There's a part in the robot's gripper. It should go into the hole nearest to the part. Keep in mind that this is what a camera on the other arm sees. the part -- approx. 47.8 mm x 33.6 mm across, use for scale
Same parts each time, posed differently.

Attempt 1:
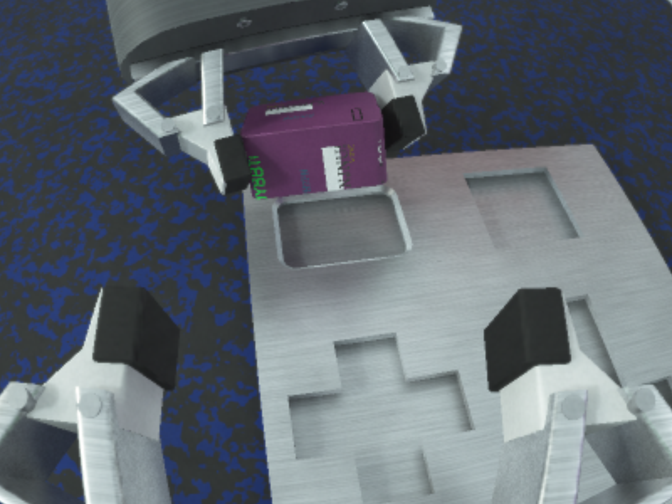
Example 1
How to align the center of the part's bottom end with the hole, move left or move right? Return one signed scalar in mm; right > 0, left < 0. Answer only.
8
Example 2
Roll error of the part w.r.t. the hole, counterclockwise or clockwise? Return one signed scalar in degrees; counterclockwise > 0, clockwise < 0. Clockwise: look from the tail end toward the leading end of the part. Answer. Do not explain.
-6
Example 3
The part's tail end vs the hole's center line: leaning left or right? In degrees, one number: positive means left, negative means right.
7
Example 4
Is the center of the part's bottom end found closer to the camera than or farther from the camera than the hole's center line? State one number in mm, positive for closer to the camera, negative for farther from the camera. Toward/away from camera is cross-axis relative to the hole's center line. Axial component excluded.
0
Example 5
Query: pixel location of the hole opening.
(340, 224)

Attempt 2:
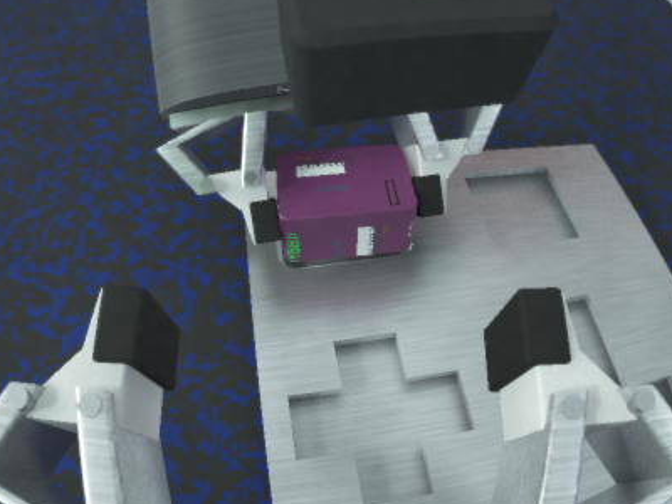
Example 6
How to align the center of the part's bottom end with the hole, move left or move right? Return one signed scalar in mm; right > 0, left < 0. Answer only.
-1
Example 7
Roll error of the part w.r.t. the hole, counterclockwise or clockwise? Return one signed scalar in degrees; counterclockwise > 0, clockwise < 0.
-3
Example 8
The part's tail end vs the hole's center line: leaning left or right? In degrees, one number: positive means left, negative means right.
1
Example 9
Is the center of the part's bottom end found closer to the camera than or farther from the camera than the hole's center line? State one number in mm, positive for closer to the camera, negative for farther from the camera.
8
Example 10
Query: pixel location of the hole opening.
(340, 224)

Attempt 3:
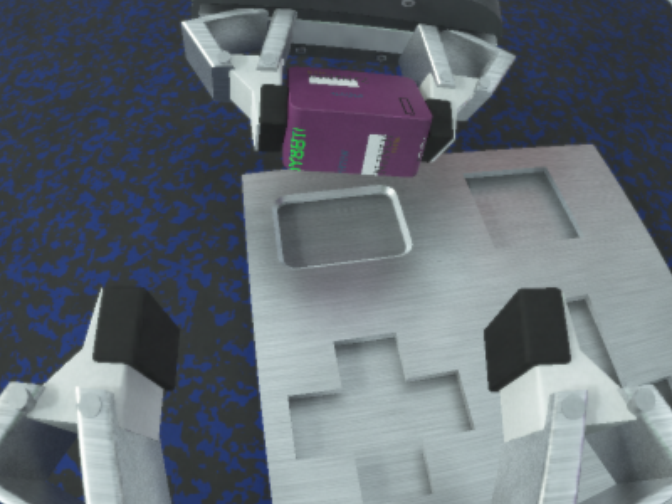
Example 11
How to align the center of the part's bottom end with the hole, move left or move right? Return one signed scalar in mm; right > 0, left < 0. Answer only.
-2
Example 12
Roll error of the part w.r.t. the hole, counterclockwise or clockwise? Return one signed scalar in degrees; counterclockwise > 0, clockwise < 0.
-4
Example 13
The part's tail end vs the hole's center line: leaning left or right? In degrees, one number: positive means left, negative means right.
-7
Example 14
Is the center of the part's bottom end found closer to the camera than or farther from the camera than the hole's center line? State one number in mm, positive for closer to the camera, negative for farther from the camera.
-5
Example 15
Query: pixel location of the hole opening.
(340, 224)

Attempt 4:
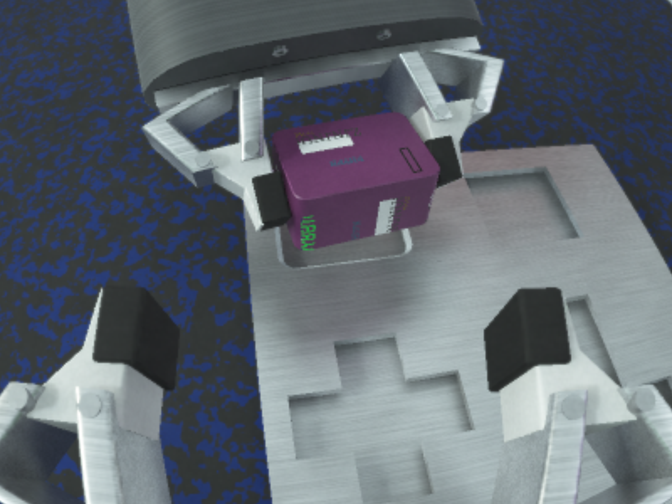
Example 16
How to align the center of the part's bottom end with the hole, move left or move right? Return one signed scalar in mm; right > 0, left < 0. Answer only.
-3
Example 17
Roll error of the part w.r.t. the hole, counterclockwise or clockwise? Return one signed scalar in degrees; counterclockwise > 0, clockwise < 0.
9
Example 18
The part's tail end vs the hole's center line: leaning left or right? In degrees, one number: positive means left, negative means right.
-2
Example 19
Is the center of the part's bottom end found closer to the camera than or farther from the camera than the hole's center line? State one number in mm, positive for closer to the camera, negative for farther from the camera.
16
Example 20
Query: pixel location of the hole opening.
(340, 224)

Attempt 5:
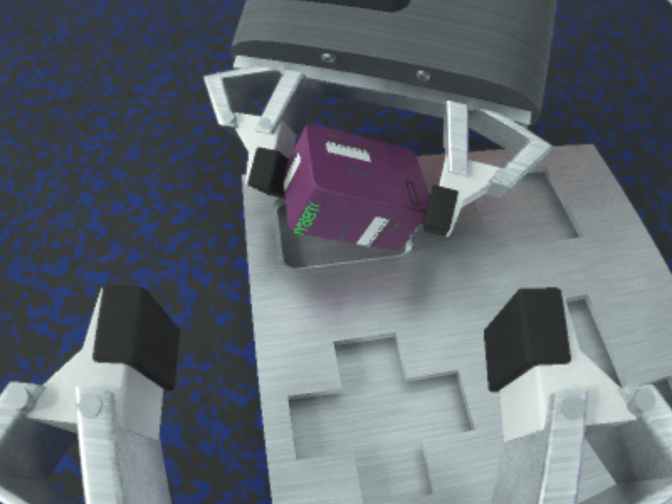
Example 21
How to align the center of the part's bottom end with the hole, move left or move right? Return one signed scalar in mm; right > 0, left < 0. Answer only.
-1
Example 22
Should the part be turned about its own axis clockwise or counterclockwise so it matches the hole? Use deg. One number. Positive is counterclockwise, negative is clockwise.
2
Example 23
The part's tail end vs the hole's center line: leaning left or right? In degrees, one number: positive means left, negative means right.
-23
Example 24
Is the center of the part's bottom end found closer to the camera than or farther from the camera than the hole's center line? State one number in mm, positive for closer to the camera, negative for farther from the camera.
4
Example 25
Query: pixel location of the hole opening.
(340, 224)

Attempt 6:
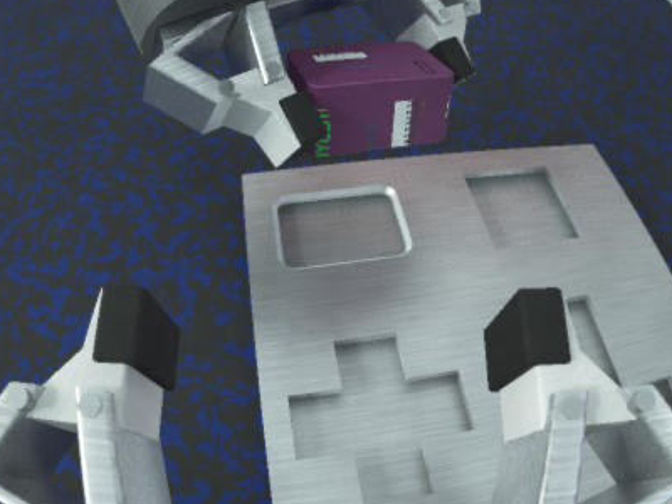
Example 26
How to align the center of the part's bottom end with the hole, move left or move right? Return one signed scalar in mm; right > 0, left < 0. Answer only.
-8
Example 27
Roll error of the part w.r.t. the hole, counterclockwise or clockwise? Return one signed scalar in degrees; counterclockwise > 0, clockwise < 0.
8
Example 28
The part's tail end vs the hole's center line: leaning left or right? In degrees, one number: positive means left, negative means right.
0
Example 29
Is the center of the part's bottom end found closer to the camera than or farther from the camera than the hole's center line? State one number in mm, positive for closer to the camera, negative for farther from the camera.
-1
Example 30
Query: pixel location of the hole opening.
(340, 224)

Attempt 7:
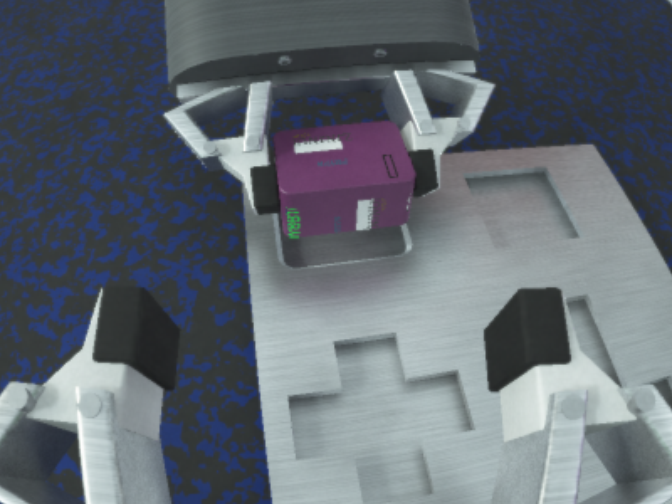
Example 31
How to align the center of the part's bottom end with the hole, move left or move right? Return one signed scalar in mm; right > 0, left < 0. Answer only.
0
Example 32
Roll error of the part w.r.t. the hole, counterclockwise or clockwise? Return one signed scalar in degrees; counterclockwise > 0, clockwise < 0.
0
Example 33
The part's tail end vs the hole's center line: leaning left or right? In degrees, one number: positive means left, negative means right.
0
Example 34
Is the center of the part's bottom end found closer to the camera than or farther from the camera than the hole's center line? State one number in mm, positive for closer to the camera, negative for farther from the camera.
0
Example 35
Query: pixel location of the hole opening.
(340, 224)
